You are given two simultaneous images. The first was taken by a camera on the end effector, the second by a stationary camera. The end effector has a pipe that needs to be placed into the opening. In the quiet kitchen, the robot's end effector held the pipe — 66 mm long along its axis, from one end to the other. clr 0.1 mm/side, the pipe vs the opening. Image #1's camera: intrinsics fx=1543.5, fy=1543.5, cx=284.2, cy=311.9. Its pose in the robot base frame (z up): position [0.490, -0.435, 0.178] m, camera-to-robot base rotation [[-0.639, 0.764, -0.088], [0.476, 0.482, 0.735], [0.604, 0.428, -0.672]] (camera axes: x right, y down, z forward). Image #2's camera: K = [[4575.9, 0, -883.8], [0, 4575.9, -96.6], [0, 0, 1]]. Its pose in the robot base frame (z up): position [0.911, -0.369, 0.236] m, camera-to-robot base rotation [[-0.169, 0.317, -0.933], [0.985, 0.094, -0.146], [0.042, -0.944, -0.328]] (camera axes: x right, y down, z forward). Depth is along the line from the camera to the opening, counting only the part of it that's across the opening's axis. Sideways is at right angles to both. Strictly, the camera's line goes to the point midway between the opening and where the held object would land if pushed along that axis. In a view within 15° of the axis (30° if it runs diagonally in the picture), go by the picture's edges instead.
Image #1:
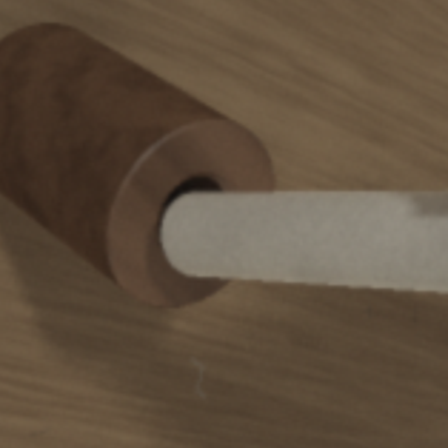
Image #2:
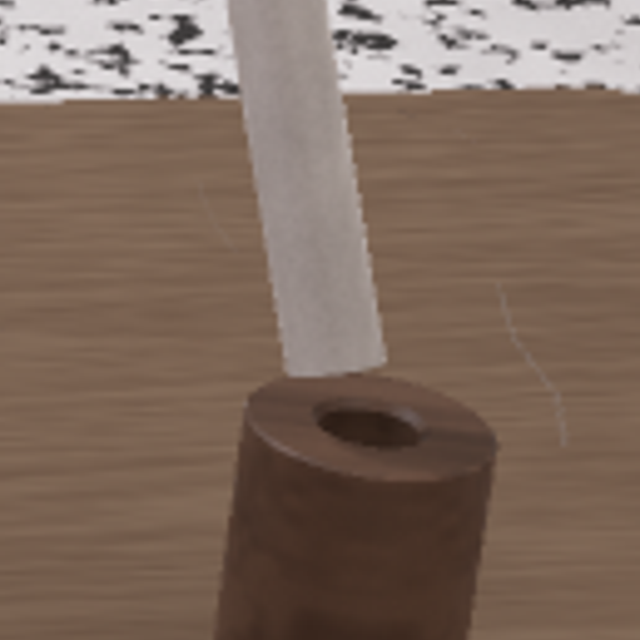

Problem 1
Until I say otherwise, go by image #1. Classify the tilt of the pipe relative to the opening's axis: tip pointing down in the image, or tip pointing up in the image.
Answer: down
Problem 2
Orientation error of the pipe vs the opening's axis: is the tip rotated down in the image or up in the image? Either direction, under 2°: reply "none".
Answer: down
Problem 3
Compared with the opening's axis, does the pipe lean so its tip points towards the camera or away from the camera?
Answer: away
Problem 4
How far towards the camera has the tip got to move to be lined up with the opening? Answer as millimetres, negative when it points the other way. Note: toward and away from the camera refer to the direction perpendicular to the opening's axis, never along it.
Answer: -4.7
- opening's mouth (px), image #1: [196, 217]
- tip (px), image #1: [195, 234]
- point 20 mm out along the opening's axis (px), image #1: [295, 284]
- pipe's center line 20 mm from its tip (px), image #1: [302, 237]
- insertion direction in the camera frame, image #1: [-0.60, -0.43, 0.67]
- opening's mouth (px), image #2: [370, 422]
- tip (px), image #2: [336, 367]
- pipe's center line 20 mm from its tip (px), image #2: [304, 171]
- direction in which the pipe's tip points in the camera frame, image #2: [0.16, 0.99, 0.00]
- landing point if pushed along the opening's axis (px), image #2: [327, 427]
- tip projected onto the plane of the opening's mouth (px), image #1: [164, 212]
